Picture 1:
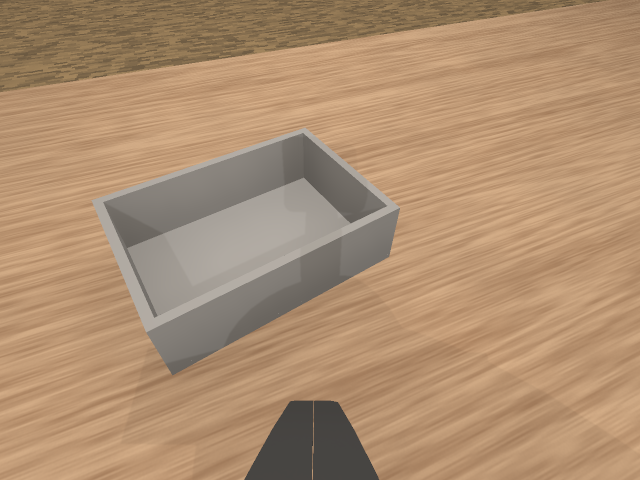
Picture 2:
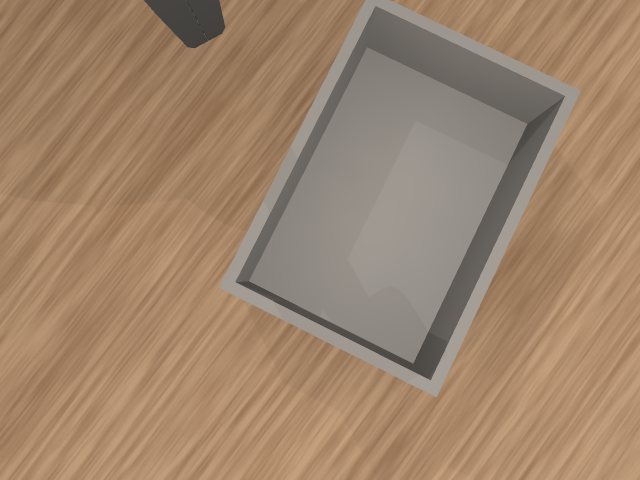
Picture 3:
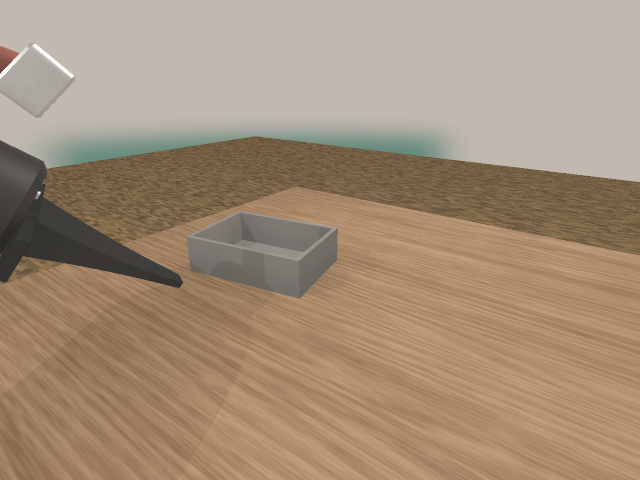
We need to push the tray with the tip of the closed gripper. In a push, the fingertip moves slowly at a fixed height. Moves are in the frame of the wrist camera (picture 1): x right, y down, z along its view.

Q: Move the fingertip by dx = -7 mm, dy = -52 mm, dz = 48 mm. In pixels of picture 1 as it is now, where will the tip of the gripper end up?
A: [299, 243]

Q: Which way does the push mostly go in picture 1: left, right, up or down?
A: up

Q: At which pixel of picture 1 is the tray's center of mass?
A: [251, 237]

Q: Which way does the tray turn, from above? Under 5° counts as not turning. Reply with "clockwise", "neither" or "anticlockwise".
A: anticlockwise

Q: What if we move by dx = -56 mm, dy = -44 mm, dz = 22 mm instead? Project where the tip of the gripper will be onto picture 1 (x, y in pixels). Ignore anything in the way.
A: [168, 266]

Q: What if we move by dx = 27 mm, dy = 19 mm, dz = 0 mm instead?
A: [397, 464]

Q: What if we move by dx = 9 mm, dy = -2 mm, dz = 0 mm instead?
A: [340, 401]
